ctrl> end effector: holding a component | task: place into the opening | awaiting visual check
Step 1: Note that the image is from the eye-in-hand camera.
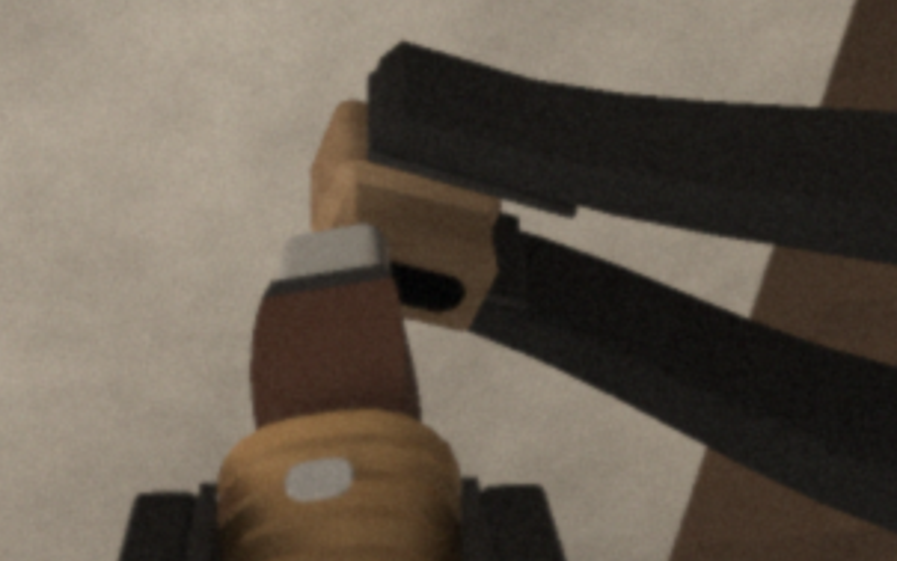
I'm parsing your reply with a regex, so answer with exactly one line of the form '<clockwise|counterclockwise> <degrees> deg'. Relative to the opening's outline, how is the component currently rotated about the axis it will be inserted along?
counterclockwise 30 deg
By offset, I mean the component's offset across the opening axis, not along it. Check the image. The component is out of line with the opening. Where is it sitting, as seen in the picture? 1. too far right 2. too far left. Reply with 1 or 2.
2
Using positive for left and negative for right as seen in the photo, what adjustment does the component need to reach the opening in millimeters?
-8 mm
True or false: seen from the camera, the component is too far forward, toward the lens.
True
